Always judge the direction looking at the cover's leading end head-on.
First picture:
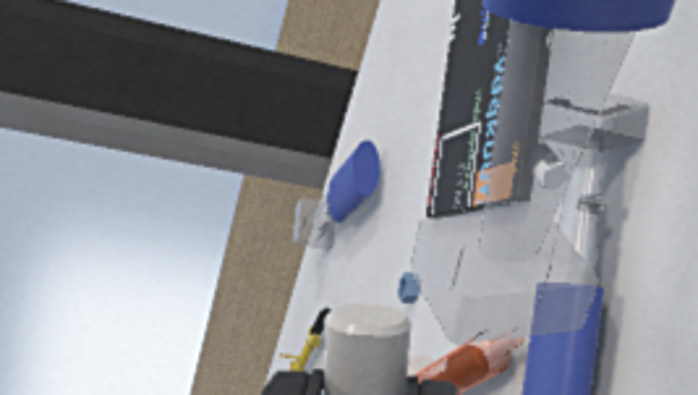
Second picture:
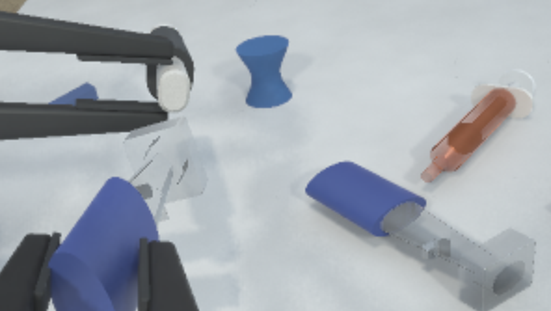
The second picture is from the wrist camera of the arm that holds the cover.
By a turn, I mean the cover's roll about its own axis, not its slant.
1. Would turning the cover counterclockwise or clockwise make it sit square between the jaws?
counterclockwise
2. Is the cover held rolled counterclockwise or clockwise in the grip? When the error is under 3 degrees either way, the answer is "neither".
clockwise
